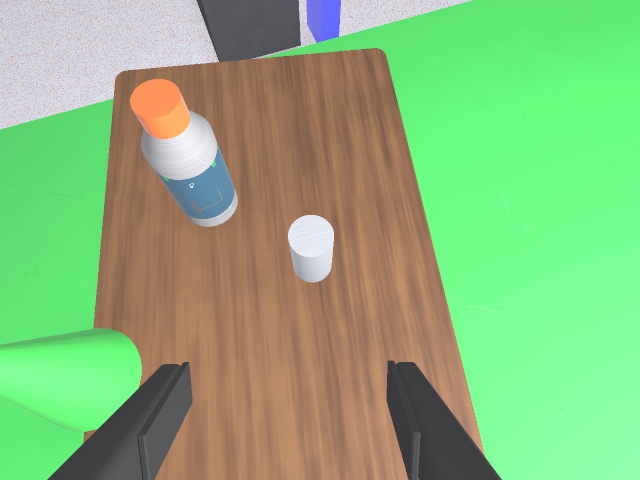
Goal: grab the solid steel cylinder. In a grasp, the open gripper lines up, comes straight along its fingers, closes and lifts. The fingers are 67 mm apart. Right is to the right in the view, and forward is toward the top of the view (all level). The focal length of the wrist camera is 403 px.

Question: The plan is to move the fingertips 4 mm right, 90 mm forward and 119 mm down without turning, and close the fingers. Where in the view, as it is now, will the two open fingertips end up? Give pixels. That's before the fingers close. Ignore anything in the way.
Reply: (262, 255) and (357, 254)

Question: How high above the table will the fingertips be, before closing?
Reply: 39 mm

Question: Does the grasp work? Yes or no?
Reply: Yes

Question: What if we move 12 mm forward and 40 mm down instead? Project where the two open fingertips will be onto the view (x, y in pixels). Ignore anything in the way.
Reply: (220, 357) and (371, 356)

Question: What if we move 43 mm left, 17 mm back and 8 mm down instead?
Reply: (67, 436) and (262, 434)
